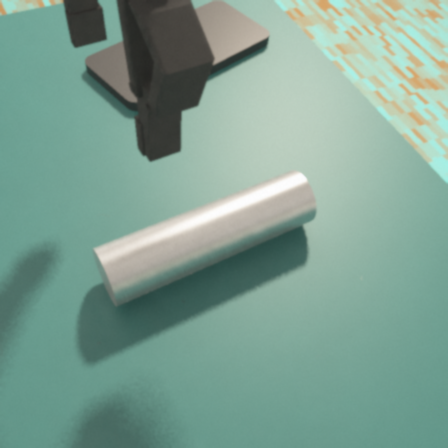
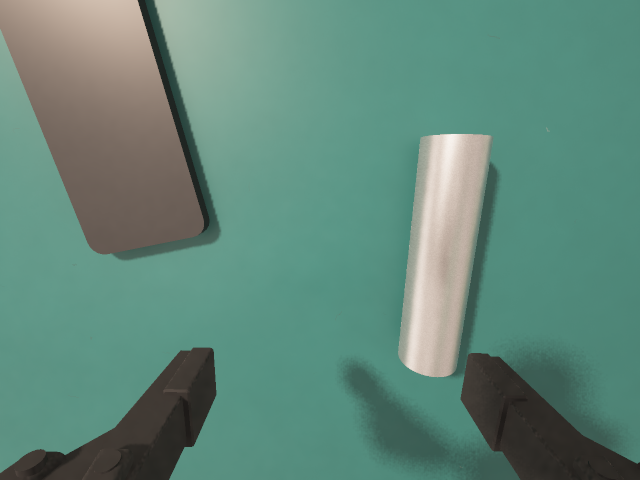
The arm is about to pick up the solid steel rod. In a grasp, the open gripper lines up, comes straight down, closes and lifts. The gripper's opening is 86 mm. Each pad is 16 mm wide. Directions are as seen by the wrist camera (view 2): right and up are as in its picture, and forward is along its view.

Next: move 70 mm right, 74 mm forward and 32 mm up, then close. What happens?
It's held firmly, and lifts cleanly.
